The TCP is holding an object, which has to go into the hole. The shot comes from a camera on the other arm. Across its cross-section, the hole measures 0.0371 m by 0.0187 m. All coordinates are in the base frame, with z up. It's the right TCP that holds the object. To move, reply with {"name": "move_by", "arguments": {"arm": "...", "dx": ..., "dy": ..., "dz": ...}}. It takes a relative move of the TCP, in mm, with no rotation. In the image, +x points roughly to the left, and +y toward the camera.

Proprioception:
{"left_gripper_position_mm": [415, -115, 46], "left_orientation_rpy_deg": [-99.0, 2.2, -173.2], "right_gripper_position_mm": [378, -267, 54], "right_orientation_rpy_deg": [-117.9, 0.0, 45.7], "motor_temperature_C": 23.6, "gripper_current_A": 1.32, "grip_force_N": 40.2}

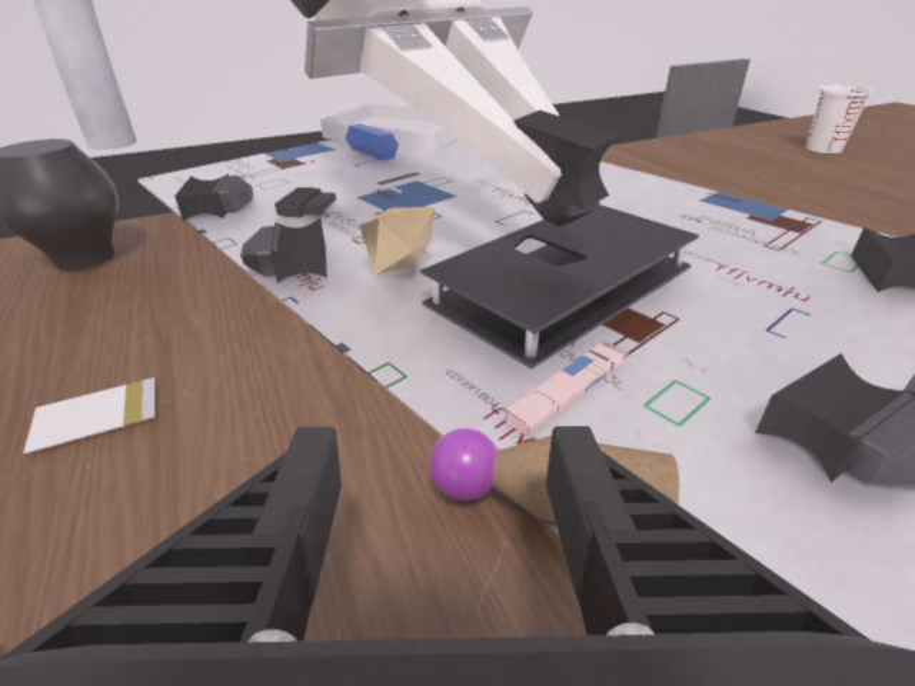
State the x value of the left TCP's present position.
415
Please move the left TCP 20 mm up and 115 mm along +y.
{"name": "move_by", "arguments": {"arm": "left", "dx": 0, "dy": 115, "dz": 20}}
